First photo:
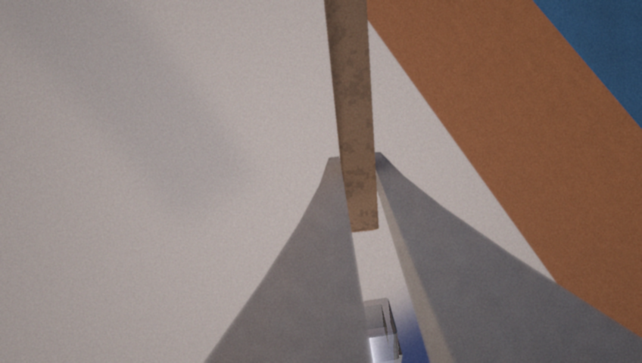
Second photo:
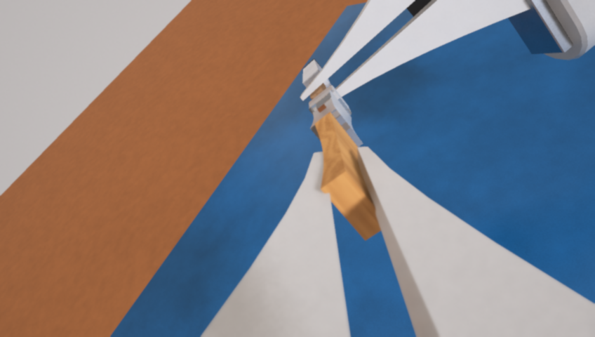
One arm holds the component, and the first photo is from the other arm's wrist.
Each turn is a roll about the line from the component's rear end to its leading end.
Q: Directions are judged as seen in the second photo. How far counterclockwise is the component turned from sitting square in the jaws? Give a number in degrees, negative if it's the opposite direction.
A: +31

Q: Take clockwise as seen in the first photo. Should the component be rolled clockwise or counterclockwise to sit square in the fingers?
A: counterclockwise

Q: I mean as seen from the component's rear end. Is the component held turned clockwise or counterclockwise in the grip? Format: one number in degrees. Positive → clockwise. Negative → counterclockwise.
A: -31
